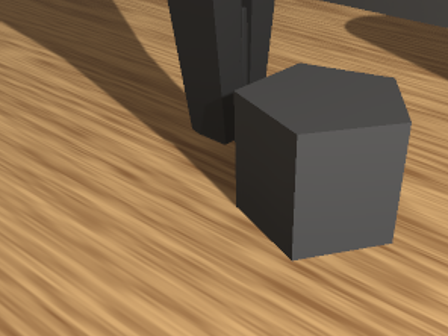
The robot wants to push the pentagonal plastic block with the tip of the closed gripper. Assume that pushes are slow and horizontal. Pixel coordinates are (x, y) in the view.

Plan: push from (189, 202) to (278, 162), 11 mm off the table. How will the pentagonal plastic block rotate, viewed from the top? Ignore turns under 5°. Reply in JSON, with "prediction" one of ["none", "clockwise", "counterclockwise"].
{"prediction": "clockwise"}
